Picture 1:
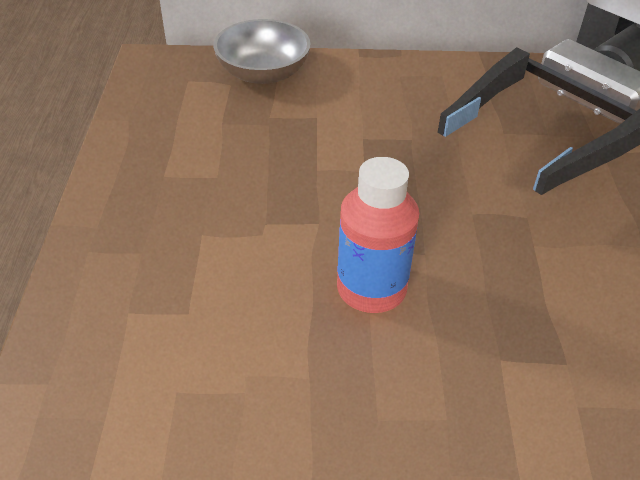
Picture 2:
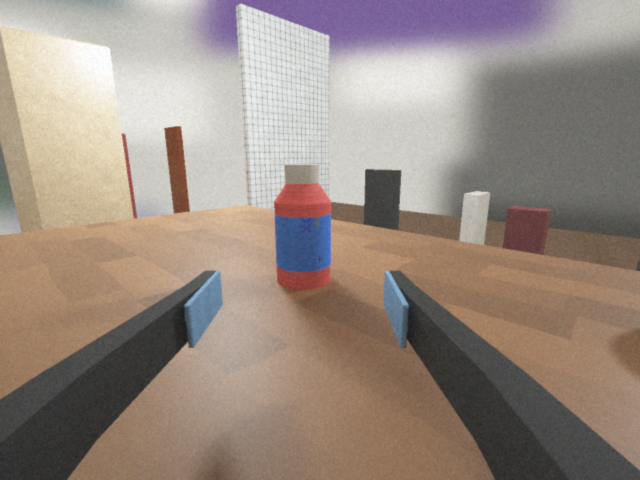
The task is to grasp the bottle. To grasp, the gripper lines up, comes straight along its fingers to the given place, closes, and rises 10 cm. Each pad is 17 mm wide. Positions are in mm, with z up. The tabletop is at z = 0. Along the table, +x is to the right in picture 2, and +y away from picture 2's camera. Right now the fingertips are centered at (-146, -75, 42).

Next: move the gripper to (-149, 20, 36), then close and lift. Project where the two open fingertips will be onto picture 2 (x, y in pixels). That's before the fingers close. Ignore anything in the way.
(253, 246) and (355, 246)

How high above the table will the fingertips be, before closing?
36 mm

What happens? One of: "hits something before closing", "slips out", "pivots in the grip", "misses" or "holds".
misses
